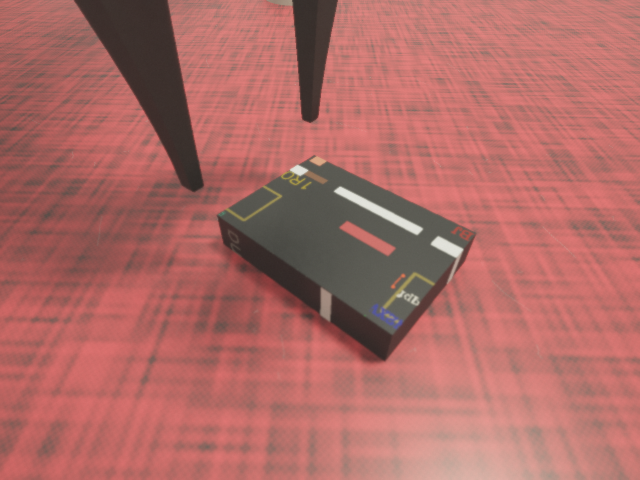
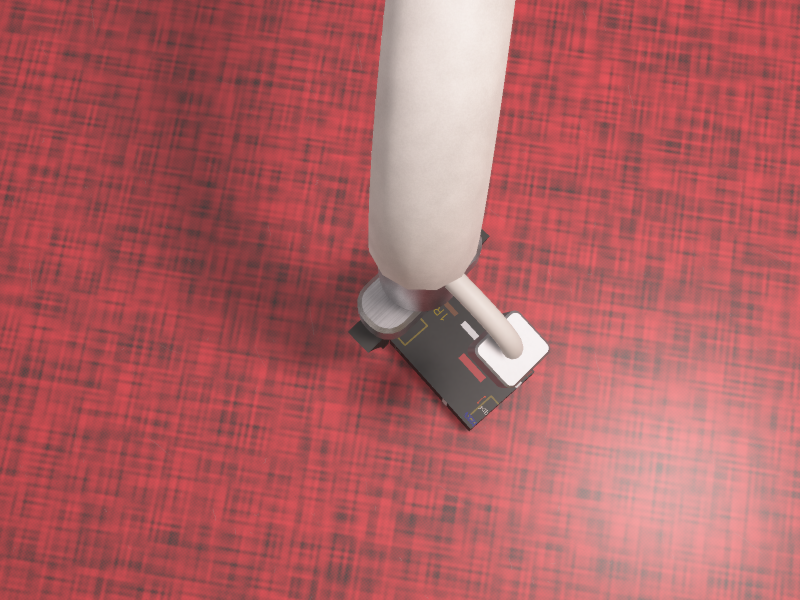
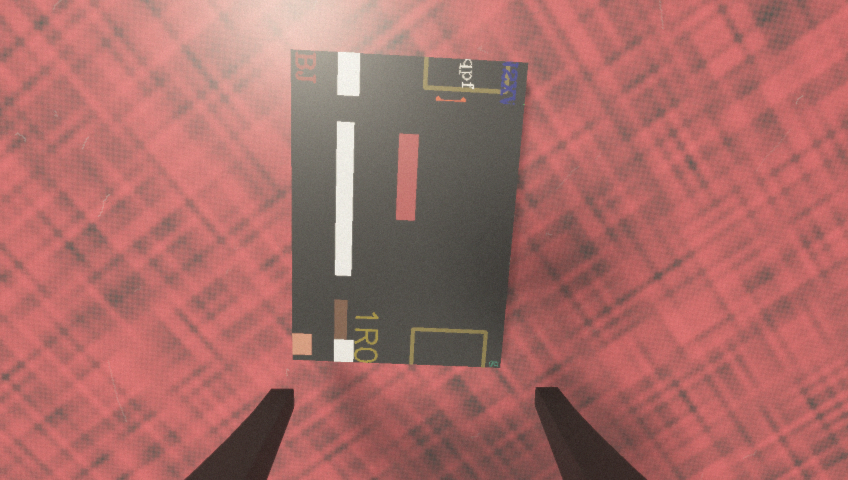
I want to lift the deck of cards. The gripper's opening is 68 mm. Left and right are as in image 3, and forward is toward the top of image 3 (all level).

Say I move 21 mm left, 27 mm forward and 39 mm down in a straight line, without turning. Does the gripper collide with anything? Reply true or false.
true
